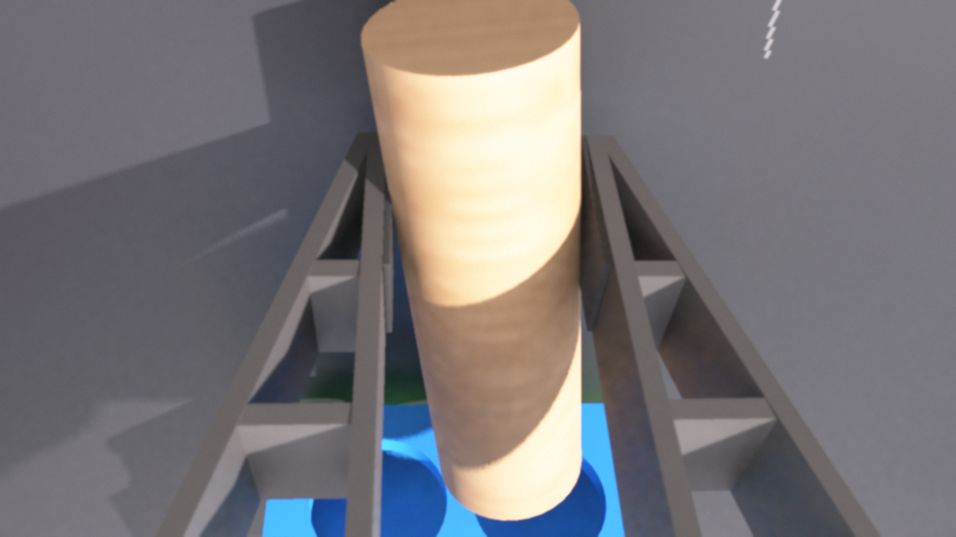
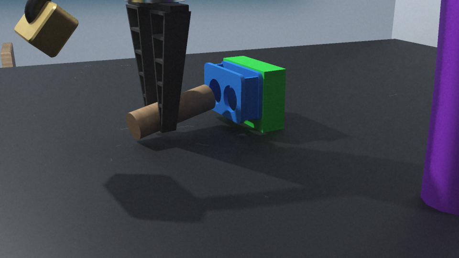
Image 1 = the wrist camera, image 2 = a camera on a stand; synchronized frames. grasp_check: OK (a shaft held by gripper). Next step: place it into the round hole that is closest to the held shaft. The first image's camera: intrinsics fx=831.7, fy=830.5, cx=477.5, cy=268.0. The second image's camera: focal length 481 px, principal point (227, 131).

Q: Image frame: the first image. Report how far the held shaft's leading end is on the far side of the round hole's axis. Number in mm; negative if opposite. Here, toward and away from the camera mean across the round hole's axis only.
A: 0.2

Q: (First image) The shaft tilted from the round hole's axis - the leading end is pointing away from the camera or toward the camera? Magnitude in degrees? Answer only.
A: Toward, 6°

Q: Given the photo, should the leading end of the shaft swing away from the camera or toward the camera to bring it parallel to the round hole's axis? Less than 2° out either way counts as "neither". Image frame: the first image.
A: Away

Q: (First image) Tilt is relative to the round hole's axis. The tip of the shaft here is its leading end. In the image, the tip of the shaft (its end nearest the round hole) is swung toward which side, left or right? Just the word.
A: right

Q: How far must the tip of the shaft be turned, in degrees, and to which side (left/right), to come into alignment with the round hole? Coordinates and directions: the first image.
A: 11 degrees, left

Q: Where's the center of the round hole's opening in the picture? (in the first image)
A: (539, 498)

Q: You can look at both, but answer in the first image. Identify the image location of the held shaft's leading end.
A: (510, 458)

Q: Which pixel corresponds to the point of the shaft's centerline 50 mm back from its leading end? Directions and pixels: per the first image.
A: (491, 263)

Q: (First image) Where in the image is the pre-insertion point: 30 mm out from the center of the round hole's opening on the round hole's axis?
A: (560, 423)

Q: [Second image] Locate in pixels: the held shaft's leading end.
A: (207, 96)

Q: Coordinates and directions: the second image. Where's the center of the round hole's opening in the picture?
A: (214, 91)

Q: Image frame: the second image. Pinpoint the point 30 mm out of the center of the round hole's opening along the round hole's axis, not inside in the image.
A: (189, 95)

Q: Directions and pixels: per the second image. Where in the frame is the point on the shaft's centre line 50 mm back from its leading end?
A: (167, 112)

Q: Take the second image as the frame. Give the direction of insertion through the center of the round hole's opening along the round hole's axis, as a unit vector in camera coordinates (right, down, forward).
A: [0.87, -0.17, 0.46]

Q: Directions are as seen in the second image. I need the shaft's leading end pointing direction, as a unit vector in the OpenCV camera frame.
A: [0.78, -0.35, 0.52]

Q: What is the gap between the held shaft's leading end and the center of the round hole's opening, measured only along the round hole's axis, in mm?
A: 12.5 mm

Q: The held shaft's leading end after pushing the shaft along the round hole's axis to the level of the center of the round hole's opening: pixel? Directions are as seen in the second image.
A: (218, 95)

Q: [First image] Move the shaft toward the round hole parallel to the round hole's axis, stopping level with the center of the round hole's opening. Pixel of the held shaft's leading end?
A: (504, 487)
